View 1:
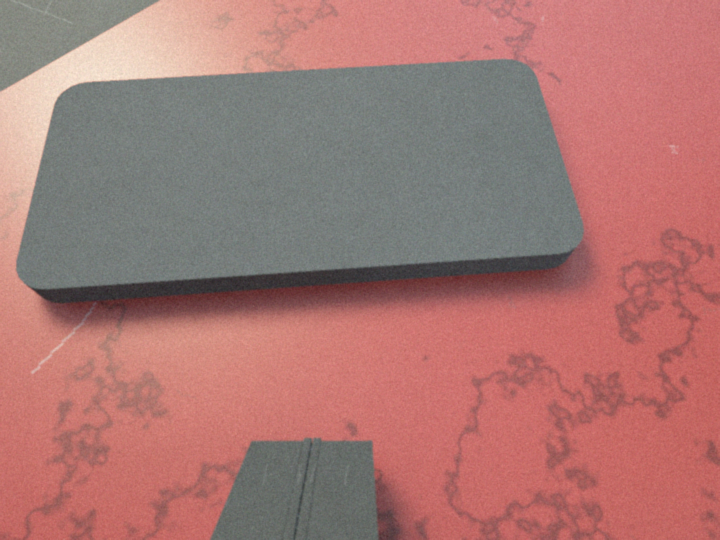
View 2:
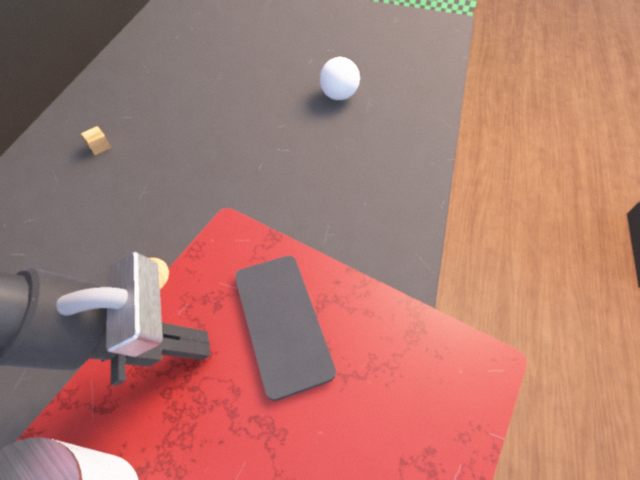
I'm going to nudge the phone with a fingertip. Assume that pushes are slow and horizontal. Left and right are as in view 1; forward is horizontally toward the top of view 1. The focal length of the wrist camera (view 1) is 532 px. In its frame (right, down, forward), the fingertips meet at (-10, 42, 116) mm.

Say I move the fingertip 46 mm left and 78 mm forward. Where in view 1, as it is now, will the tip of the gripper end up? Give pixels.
(161, 170)

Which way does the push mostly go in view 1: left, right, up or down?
up

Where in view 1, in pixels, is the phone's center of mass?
(303, 169)

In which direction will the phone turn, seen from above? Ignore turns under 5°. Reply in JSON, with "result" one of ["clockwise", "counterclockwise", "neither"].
{"result": "clockwise"}
